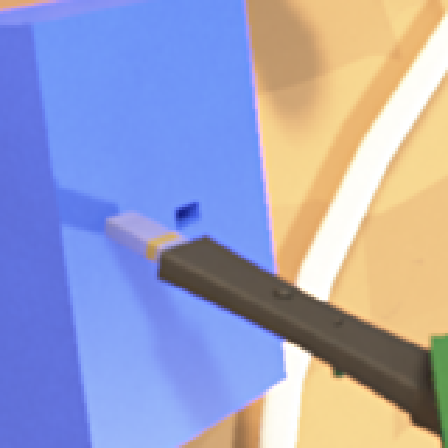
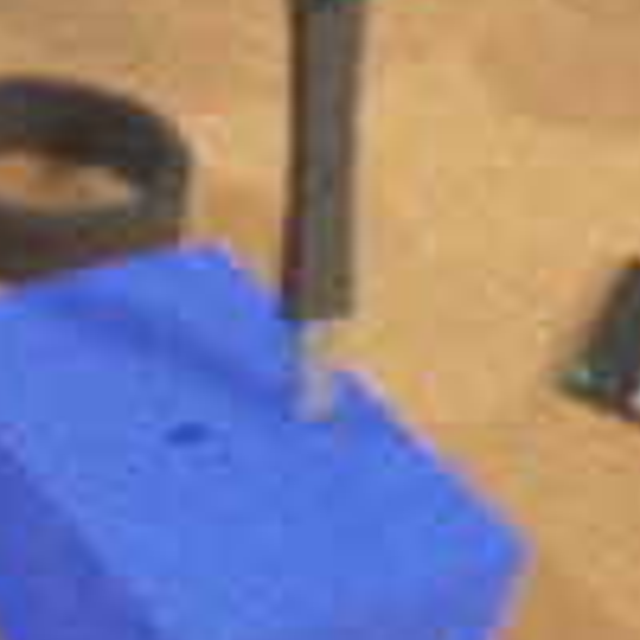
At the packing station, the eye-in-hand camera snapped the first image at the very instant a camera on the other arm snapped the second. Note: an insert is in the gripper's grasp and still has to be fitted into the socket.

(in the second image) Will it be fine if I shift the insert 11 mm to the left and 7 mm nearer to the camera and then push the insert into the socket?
No. Swing the insert's rear end 10 deg to the right and 17 deg nearer to the camera, pivoting on its leading end. Then make that move, and push it straight in.
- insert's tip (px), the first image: (118, 223)
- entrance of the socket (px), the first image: (187, 215)
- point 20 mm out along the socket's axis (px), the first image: (323, 221)
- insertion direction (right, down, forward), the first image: [-0.81, -0.01, 0.59]
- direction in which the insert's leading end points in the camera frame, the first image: [-0.76, -0.34, 0.55]
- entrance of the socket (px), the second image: (185, 434)
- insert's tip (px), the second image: (310, 412)
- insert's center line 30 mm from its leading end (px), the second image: (323, 116)
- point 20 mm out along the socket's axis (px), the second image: (219, 265)
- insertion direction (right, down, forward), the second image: [-0.08, 0.70, 0.71]
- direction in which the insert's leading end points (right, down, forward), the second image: [0.02, 0.89, 0.45]
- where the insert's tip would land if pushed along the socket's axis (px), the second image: (308, 417)
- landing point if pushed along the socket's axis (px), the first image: (114, 222)
